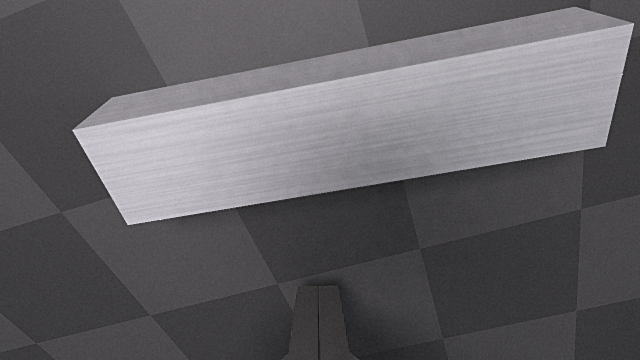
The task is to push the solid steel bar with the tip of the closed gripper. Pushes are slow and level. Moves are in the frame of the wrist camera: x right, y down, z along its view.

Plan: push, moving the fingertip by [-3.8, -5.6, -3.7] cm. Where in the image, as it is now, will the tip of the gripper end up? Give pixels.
[174, 139]

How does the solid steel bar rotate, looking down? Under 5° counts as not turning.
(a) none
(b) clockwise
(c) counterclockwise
b
